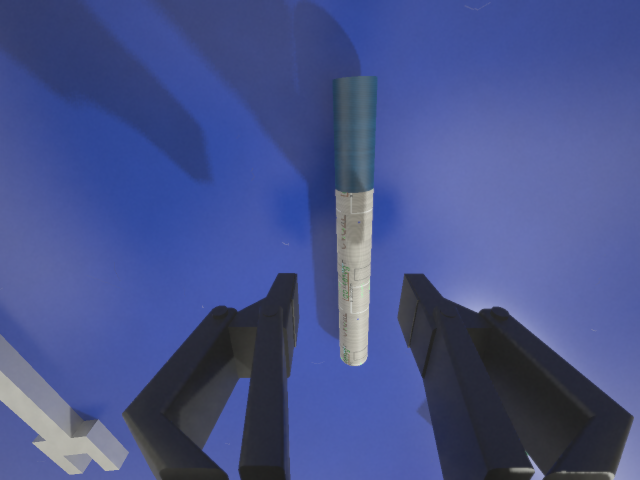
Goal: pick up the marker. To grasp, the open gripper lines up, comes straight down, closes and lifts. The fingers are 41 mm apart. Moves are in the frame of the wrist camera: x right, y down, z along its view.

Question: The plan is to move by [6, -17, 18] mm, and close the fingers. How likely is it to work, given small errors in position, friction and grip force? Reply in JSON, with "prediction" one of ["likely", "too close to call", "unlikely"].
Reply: {"prediction": "too close to call"}

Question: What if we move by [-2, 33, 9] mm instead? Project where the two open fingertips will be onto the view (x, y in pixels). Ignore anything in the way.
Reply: [295, 368] and [389, 369]
